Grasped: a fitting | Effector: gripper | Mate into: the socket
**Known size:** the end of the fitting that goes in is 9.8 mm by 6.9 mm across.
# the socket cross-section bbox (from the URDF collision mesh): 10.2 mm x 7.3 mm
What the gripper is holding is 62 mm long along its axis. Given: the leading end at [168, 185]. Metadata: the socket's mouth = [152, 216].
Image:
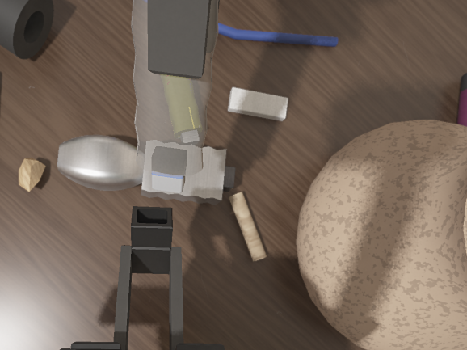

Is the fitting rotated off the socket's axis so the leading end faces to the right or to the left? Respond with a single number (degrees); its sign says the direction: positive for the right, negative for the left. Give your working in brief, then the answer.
Leading end at [168, 185]
30 mm back along its center line: [172, 90]
If it were straight, that would be at [174, 90]
The difference has a component of 2.4 px to the left
At about 3.84 px/mm, that's 2.4 / 3.84 = 0.6 mm
Its rear end leans asin(0.6 / 30) = 1° that way, so its leading end points to the right
Answer: 1
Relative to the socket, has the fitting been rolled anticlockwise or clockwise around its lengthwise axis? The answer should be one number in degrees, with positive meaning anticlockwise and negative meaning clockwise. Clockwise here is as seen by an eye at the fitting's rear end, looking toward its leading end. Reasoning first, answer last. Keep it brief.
Across its leading end, its midline runs from [154, 183] to [183, 187]
Matched to the socket, that would run from [153, 185] to [183, 185]
So it's rolled about 11° clockwise
Answer: -11
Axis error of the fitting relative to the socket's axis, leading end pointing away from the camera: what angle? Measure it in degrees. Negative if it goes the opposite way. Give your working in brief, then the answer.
If it were straight, the fitting would be seen about 55° from end-on
It's seen about 54° from end-on
Its rear end leans 55 - 54 = 1° nearer to the camera, so its leading end points further from the camera
Answer: 1
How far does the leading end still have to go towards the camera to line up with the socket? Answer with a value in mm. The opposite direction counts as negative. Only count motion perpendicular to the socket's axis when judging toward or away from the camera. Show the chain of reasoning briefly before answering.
Leading end at [168, 185], socket at [152, 216]
Gap along the axis ≈ 10.8 mm
Pushed straight in, it lands at [166, 211]
Its miss has a component of 5.2 px further from the camera
Scale that way ≈ 1.92 px/mm
Offset = 5.2 / 1.92 = 2.7 mm
Answer: 2.7
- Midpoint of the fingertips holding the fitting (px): [183, 61]
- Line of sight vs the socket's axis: 50 deg
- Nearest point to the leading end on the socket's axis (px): [152, 189]
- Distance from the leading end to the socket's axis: 5.6 mm
